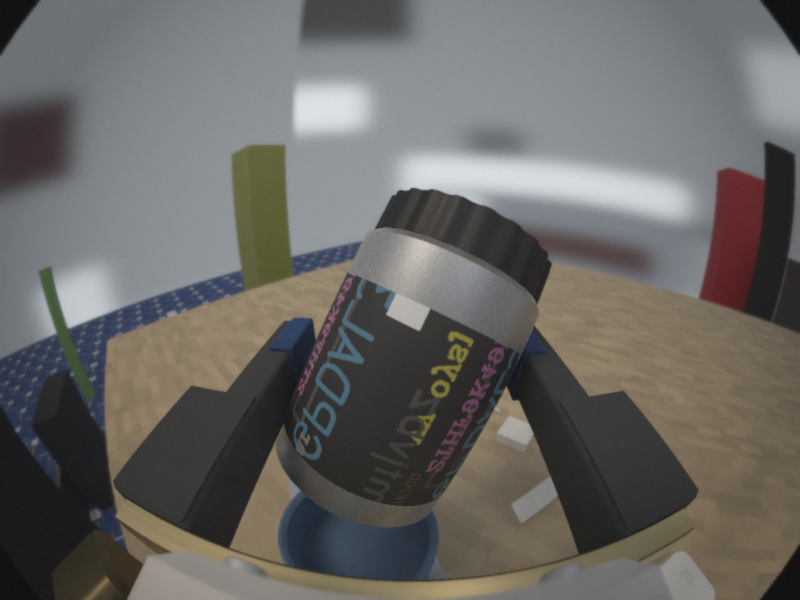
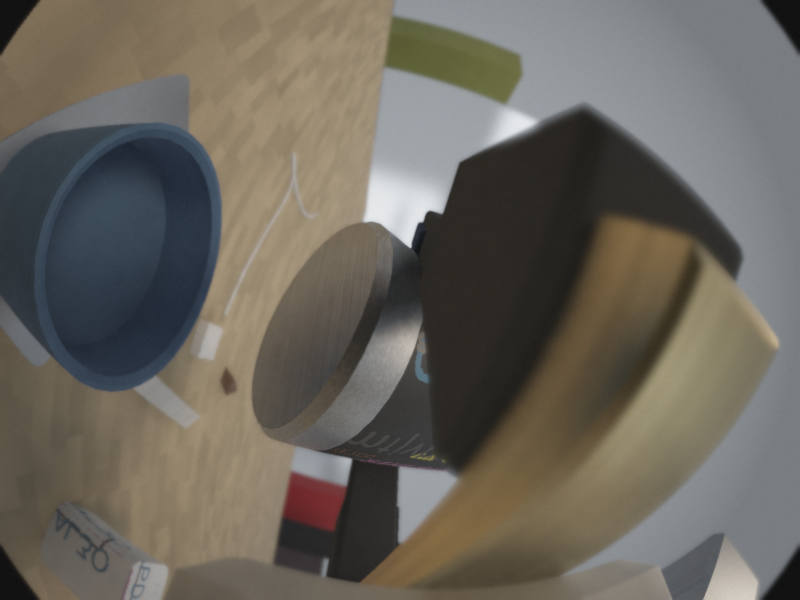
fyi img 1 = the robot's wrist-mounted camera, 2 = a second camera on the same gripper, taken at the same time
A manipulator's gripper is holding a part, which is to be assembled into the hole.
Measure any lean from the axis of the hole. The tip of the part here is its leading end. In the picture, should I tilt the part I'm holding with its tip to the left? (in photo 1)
No

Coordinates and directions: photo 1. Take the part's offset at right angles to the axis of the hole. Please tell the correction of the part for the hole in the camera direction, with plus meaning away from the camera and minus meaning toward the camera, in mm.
-4 mm

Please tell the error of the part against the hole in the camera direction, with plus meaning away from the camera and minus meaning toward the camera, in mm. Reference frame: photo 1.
+4 mm

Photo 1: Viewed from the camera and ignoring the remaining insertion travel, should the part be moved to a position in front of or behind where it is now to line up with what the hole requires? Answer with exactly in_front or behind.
in_front

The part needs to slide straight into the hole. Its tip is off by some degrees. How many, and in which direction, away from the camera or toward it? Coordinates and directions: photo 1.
14.3 degrees, toward the camera.

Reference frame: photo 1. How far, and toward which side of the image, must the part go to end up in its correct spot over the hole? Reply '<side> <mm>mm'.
left 6mm

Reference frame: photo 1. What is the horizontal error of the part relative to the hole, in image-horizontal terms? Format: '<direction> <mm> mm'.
right 6 mm

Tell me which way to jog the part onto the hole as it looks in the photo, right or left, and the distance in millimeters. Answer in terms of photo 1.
Left, 6 millimeters
